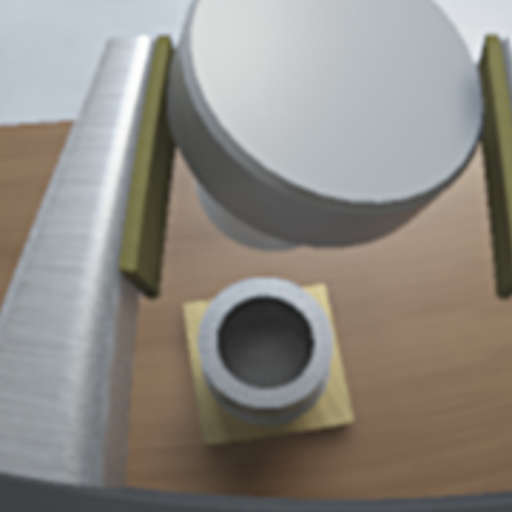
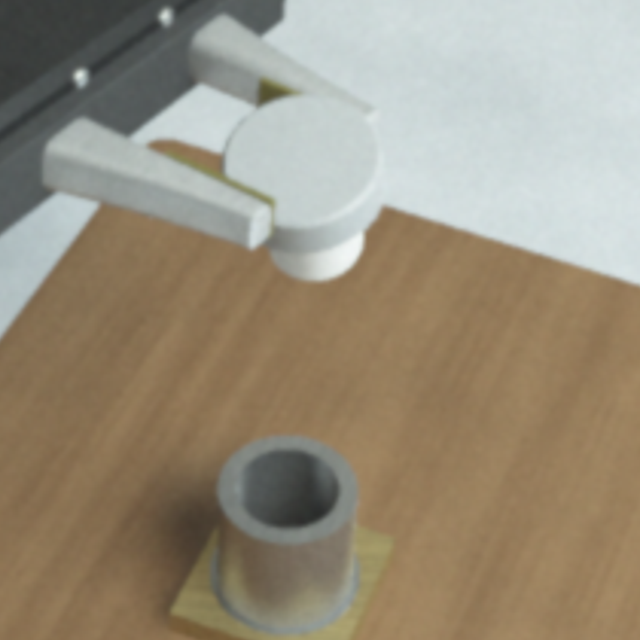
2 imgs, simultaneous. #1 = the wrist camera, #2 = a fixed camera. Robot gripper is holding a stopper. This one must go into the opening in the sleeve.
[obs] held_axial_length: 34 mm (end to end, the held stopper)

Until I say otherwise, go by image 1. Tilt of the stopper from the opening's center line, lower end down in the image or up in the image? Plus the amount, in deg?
down, 1.2 degrees
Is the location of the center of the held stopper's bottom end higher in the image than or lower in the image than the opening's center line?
higher
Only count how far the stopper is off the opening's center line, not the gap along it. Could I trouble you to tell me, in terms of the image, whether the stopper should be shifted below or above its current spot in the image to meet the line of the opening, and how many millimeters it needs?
Below, 5.2 mm
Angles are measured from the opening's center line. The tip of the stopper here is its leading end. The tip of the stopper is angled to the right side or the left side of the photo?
It is angled to the left side.
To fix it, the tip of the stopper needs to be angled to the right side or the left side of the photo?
It needs to be angled to the right side.
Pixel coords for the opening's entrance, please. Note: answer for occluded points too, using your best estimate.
[265, 341]
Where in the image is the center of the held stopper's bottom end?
[266, 182]
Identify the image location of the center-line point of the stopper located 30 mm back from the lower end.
[333, 76]
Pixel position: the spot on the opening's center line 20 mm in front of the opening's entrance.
[264, 325]
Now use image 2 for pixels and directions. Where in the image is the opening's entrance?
[288, 488]
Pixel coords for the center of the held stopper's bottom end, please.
[315, 240]
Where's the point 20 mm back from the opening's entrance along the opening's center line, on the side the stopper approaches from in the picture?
[290, 436]
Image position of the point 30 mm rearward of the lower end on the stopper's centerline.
[303, 167]
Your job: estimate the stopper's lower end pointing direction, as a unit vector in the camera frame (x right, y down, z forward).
[0.11, 0.64, 0.76]
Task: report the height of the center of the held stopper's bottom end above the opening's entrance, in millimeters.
92.2 mm
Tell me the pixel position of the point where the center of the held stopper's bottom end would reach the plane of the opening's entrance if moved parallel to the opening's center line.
[303, 498]
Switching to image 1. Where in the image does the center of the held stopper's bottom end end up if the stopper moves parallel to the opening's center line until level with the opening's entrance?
[267, 323]
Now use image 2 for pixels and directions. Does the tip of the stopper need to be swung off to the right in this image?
No.
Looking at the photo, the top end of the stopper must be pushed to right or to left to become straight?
right
